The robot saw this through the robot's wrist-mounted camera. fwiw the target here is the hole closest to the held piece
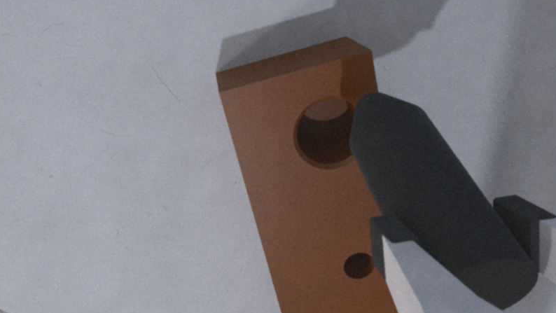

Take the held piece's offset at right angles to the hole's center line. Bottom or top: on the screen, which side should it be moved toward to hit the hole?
bottom
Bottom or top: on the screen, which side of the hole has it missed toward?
top
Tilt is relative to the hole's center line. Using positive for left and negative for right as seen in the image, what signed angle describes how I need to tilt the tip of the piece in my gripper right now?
-4°
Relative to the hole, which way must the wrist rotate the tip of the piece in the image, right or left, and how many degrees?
Right, 4 degrees
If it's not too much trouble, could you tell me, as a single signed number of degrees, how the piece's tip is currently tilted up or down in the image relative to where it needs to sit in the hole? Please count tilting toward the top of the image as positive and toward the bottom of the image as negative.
+20°
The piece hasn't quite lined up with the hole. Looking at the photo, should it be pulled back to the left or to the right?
It should be pulled back to the left.
